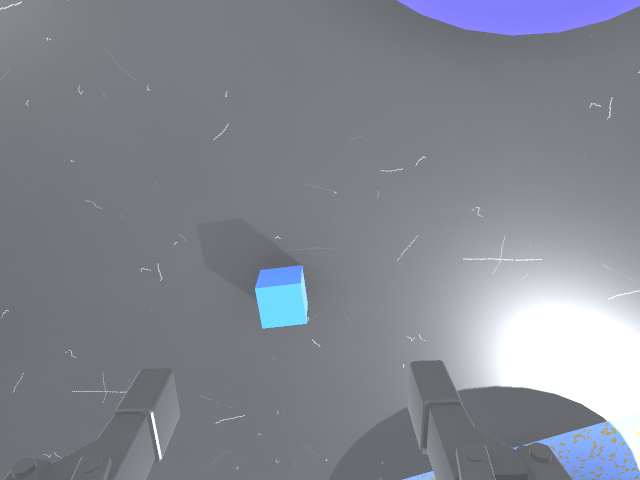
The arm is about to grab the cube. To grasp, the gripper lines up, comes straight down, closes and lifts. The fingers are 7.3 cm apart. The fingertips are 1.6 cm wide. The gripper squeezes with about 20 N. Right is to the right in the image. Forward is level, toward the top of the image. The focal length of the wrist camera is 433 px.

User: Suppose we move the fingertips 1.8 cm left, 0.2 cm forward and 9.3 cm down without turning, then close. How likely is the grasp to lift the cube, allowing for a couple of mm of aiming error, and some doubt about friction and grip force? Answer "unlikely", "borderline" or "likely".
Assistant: borderline

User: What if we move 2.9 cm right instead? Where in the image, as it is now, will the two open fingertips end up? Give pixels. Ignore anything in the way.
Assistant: (270, 391) and (501, 384)

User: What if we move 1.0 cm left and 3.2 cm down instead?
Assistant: (176, 336) and (365, 331)

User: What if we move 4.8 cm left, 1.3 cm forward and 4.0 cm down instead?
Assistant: (82, 298) and (268, 292)

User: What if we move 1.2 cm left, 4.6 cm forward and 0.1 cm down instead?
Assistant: (119, 256) and (378, 249)

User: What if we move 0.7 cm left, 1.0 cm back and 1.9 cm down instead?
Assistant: (175, 381) and (375, 375)

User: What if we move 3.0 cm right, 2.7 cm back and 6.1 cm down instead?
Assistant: (287, 352) and (443, 347)

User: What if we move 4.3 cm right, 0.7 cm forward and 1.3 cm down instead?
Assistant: (313, 348) and (528, 342)
